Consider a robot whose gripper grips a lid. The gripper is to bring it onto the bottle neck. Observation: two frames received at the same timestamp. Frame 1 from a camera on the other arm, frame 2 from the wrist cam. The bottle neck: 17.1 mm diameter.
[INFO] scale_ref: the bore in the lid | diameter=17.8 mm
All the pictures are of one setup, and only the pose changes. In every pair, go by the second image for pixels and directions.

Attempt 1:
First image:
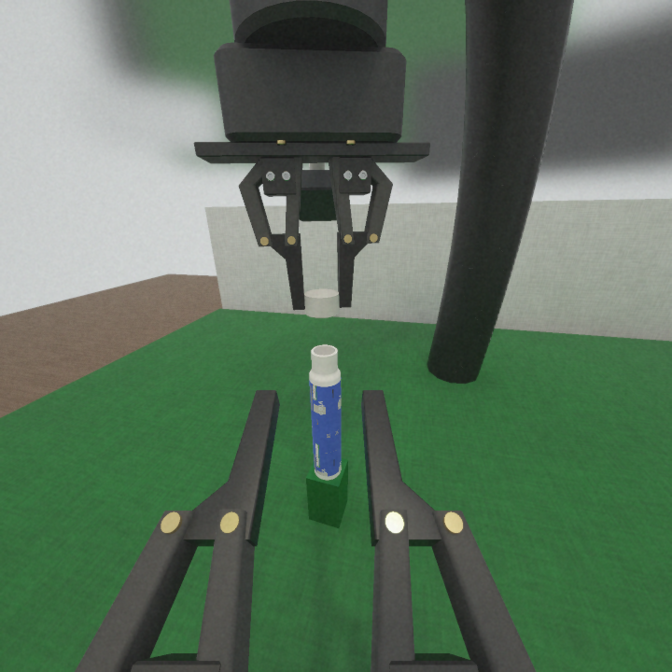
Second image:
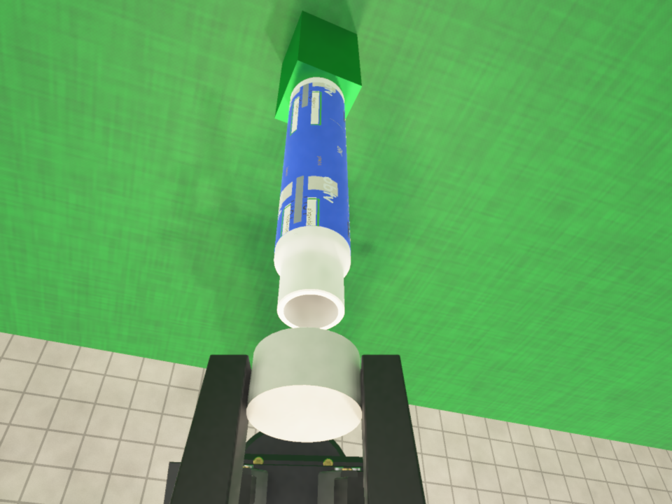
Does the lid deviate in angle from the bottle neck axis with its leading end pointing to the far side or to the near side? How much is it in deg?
0.0 degrees
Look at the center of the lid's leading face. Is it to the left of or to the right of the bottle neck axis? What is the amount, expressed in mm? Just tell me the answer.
1 mm left
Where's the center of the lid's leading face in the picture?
[306, 358]
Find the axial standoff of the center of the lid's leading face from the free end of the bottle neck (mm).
22

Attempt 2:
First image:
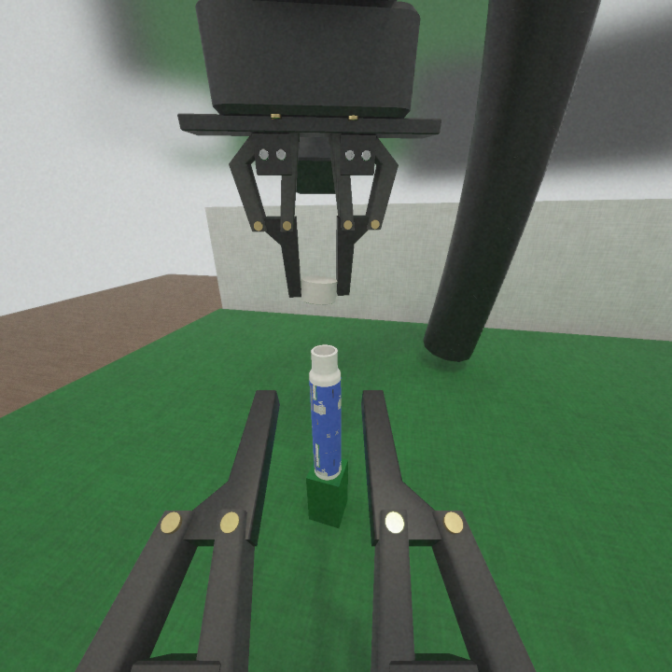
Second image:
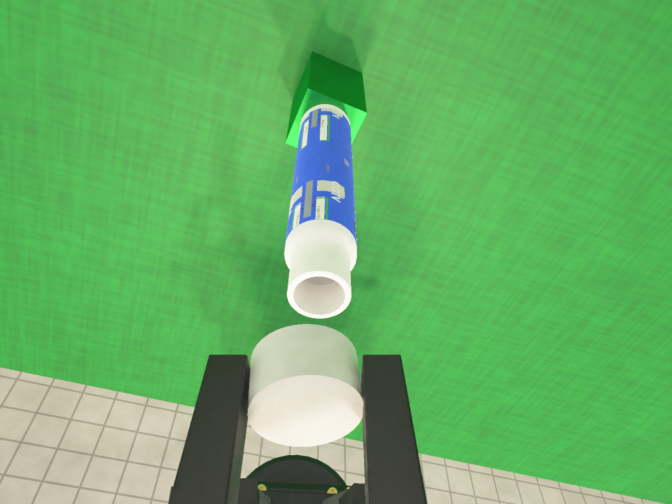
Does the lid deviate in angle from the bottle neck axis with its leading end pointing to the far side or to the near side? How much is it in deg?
0.5 degrees to the far side
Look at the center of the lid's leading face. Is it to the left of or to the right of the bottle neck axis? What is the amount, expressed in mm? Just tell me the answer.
3 mm left
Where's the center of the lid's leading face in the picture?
[304, 360]
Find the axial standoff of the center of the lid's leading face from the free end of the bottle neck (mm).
31

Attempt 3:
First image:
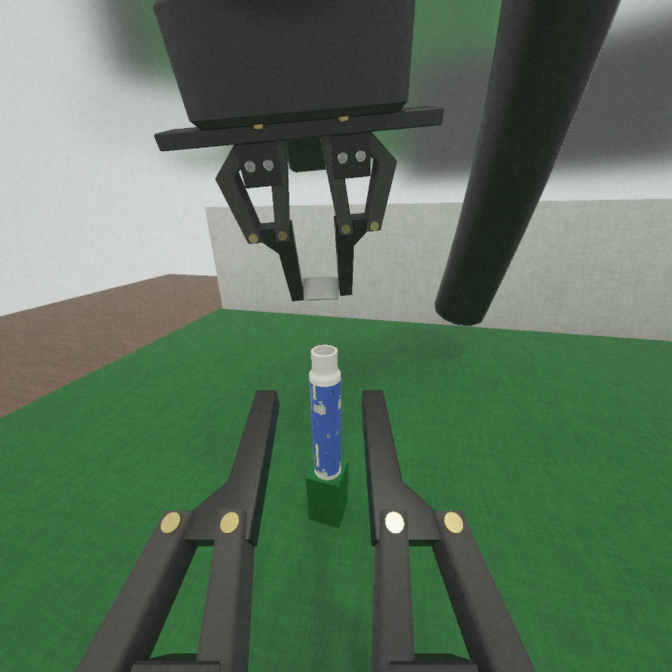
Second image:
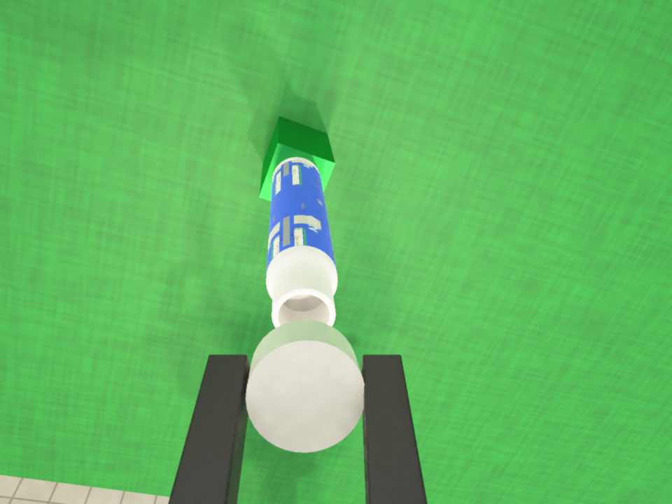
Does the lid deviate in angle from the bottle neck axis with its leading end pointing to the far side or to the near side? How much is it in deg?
17.9 degrees to the far side
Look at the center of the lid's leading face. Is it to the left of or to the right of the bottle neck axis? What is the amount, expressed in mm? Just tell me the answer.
1 mm left
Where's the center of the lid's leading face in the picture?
[304, 370]
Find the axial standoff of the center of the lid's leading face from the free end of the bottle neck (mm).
31

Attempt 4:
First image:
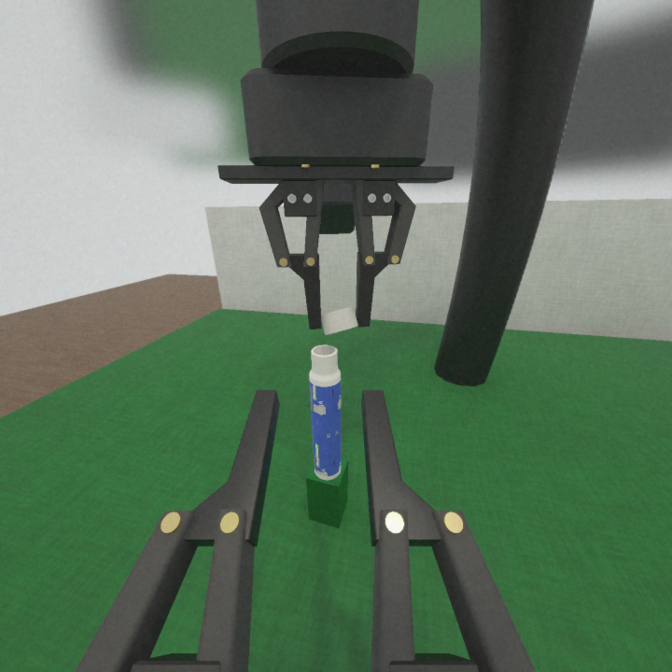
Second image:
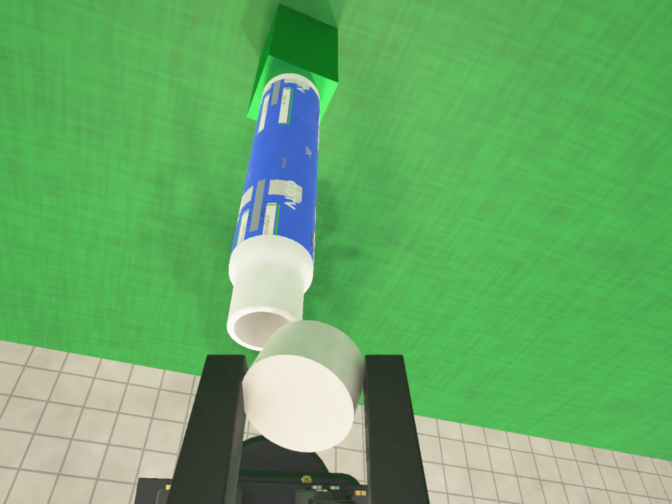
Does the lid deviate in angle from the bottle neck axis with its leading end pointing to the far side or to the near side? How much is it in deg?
20.7 degrees to the far side
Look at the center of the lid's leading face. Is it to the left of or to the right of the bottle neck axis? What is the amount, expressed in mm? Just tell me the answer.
11 mm right
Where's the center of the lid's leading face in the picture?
[314, 365]
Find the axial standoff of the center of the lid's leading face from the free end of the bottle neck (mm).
12

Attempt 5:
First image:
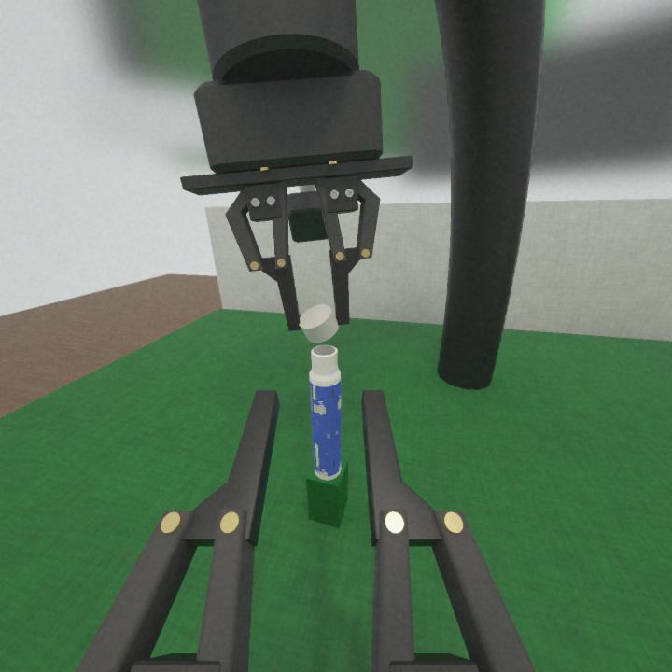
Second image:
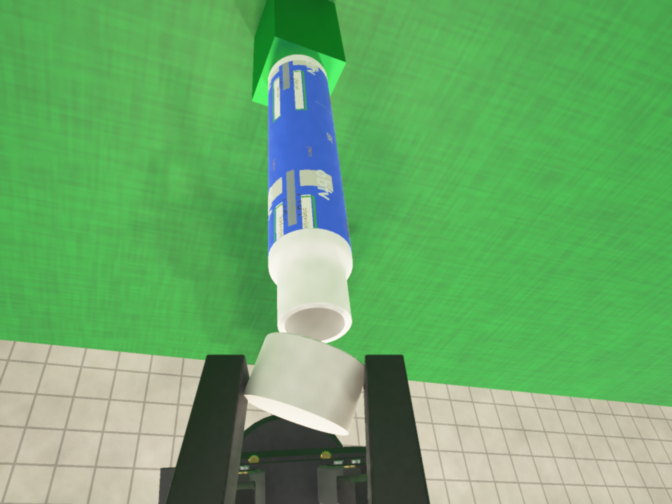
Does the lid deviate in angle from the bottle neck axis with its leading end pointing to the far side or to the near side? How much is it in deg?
15.7 degrees to the near side
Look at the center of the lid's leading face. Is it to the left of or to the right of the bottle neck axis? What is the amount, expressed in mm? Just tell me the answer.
0 mm
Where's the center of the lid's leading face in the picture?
[316, 354]
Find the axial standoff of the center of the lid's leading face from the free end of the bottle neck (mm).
11
